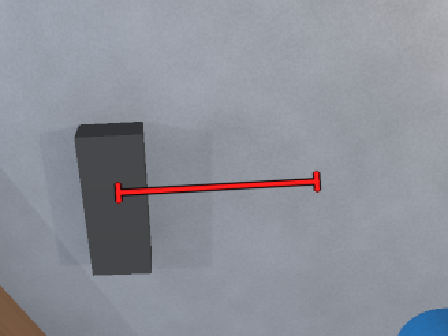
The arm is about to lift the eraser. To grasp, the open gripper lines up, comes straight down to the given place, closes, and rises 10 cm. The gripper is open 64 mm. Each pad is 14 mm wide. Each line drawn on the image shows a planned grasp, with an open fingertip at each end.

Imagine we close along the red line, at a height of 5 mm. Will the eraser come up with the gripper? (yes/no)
no
